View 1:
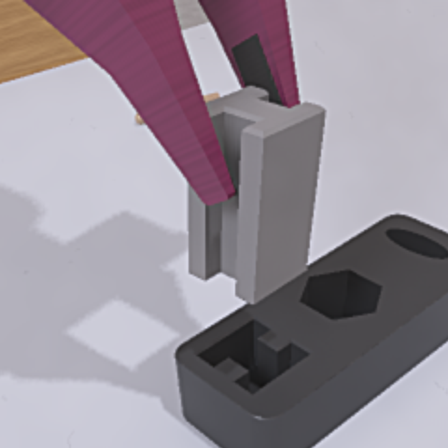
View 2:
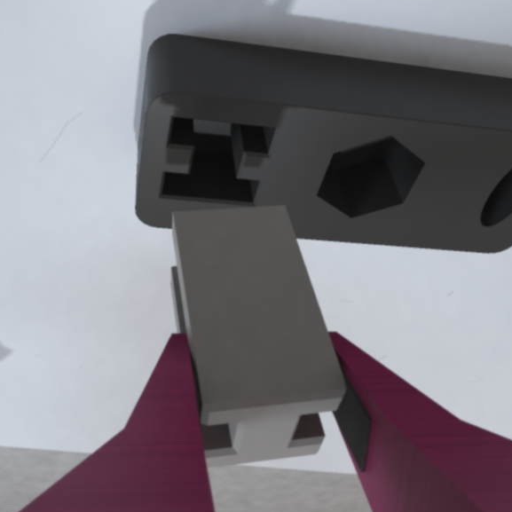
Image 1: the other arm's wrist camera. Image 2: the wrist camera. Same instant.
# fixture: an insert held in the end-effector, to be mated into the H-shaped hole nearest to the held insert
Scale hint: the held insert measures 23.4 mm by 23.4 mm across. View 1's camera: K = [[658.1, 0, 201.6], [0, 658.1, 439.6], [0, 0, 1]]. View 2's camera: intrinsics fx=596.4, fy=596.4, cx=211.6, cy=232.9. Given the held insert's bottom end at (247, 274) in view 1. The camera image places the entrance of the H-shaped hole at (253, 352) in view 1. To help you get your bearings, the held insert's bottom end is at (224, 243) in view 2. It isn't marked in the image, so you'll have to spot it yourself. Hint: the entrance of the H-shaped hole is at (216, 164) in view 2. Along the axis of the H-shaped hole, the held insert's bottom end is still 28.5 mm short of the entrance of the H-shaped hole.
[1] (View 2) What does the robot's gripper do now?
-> Tilt the insert's back end 5 degrees left, pivoting on its tip. Turn it 6 degrees clockwise, as seen from its back end. Shift the insert 1.3 mm farther from the camera. Then guide it straight in.
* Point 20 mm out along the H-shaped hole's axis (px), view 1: (252, 300)
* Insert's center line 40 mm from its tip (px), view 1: (255, 125)
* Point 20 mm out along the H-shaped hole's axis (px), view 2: (222, 220)
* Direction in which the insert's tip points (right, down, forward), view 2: [-0.15, -0.72, 0.67]
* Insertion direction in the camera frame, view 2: [-0.06, -0.72, 0.69]
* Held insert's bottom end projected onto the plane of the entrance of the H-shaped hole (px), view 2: (215, 160)
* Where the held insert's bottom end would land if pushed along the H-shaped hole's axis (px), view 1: (249, 351)
